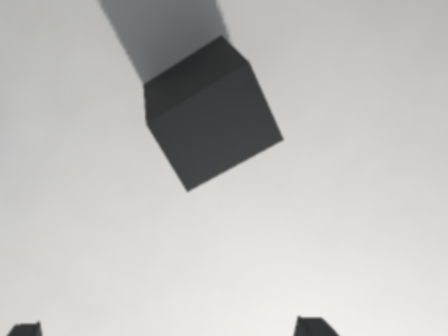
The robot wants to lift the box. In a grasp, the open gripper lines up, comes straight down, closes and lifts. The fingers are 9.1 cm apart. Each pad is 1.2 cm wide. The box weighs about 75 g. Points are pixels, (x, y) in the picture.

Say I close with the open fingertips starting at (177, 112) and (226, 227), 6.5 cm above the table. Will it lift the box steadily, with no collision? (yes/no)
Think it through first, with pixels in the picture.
Way in: a finger hits the box at (190, 121).
Answer: no
